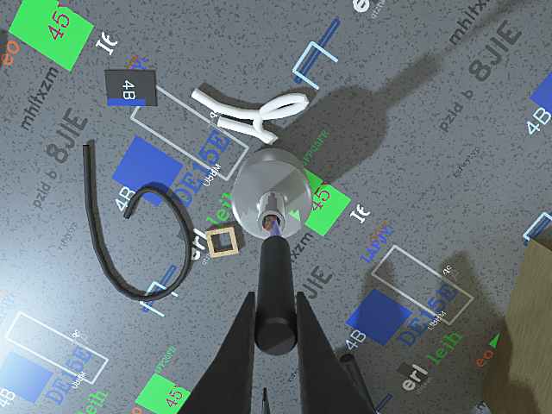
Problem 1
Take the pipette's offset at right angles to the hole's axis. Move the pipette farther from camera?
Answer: Yes

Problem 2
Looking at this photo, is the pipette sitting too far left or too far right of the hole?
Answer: It's sitting too far right.

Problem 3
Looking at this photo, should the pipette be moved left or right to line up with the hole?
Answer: It should be moved left.

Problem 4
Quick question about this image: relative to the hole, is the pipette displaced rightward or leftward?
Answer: It's displaced rightward.
